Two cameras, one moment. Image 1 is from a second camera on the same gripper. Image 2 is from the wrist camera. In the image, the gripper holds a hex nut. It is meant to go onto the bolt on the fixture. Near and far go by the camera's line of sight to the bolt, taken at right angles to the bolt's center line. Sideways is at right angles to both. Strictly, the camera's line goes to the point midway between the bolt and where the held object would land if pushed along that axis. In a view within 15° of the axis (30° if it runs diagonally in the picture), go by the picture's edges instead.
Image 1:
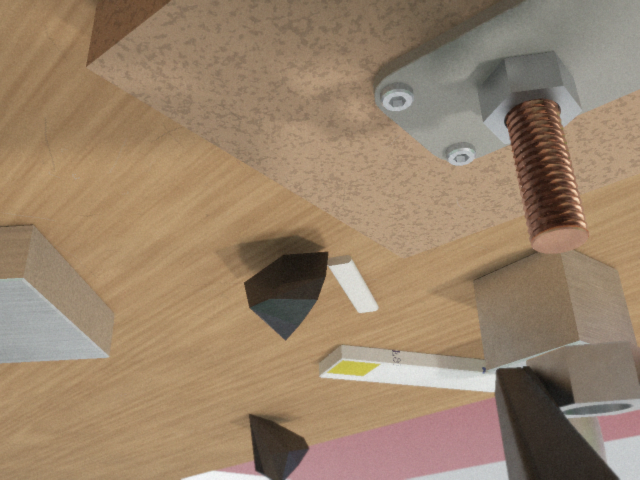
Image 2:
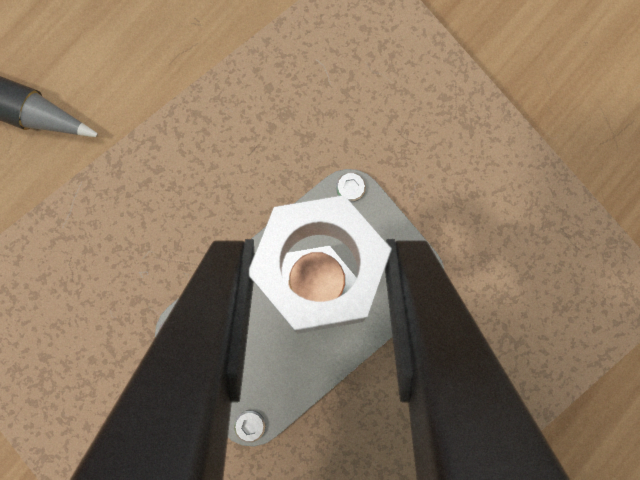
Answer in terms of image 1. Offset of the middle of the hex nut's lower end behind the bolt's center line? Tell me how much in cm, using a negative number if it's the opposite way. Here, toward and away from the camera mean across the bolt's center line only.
0.0
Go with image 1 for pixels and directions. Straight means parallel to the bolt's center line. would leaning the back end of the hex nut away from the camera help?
no
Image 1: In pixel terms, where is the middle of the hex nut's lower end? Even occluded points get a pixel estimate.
[585, 354]
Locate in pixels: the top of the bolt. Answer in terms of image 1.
[560, 241]
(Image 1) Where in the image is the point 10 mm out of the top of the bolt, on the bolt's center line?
[571, 295]
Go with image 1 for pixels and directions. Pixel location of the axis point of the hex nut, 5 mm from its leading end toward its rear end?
[591, 386]
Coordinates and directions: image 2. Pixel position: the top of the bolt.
[317, 279]
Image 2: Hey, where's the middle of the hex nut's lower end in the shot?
[319, 271]
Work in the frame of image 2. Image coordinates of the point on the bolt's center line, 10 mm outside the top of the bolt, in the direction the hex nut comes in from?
[318, 276]
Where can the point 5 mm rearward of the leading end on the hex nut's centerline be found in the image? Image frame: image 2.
[319, 265]
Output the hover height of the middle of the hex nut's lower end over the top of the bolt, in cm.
2.0 cm
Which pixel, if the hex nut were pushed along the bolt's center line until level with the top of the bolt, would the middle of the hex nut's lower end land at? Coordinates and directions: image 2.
[317, 279]
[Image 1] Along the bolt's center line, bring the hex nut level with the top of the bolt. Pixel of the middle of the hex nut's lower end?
[560, 241]
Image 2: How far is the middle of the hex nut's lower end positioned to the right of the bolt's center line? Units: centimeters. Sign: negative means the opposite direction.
0.0
